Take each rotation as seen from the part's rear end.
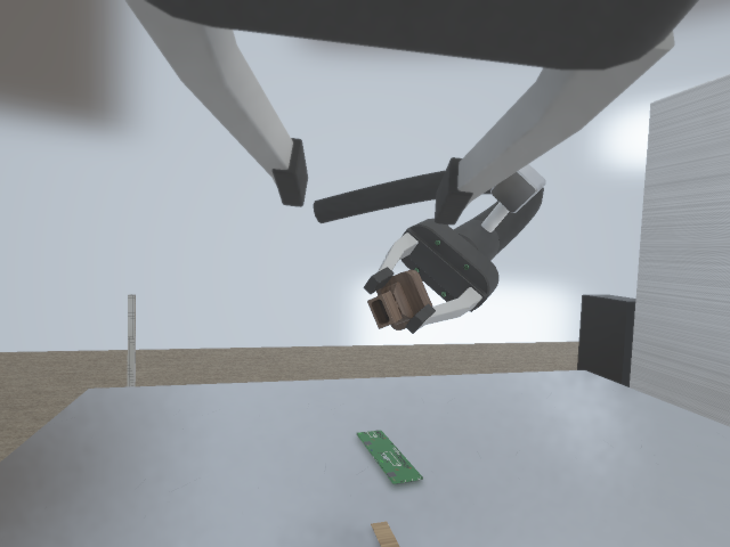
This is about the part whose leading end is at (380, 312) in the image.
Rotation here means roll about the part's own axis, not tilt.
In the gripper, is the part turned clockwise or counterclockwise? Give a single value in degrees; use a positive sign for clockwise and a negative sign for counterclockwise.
-26
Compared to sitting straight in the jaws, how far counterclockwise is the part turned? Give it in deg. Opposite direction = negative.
+26
